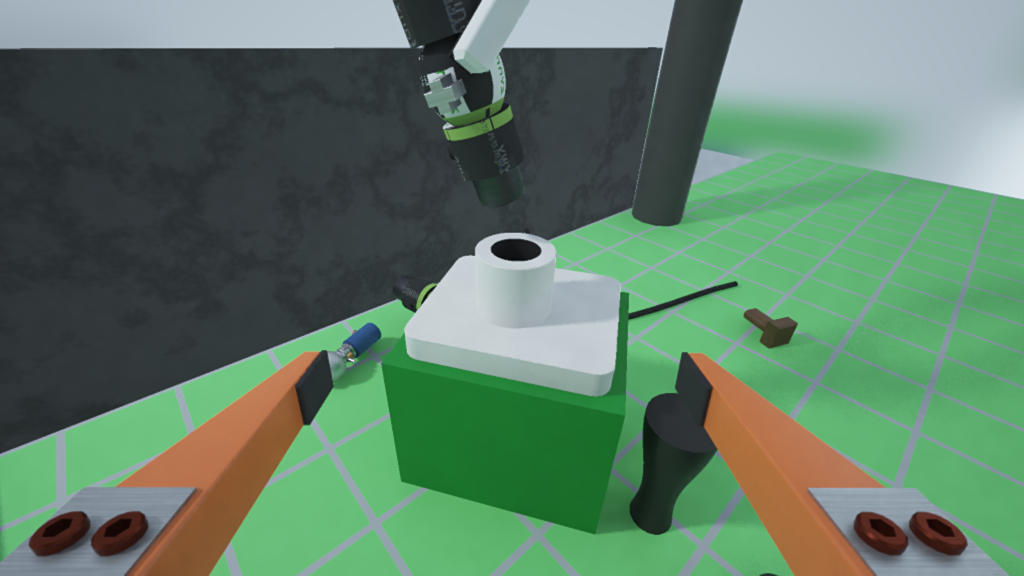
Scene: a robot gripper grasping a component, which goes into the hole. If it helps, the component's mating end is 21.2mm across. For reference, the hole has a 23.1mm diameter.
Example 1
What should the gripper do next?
Swing the component's top 19° right and 2° away from the camera, pivoting on its lower end. Move the component 7 mm right and 12 mm toward the camera. Then push it straight in.
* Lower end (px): x=503, y=197
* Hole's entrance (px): x=516, y=249
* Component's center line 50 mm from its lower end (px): x=463, y=79
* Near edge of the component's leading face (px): x=502, y=206
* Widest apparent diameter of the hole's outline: 51 px
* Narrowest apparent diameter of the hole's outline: 23 px
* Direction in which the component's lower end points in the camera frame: [0.29, 0.80, 0.53]
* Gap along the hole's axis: 20 mm
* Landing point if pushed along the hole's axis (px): x=502, y=237
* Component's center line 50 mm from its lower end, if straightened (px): x=505, y=72
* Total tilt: 19°
